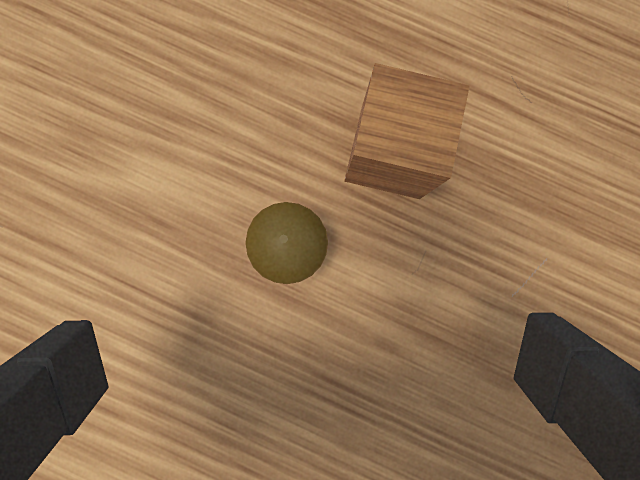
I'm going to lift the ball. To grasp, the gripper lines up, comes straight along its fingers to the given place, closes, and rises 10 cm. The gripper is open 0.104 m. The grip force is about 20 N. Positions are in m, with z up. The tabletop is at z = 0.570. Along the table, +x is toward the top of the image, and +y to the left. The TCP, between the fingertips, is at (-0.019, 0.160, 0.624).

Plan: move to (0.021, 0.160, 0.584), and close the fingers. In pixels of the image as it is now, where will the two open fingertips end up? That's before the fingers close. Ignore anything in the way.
(175, 219) and (450, 217)

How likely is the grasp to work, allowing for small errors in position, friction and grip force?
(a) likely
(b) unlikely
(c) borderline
a

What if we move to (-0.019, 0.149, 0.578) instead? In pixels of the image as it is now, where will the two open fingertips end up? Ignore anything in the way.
(206, 327) and (477, 322)

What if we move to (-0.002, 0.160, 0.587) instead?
(168, 281) and (455, 277)
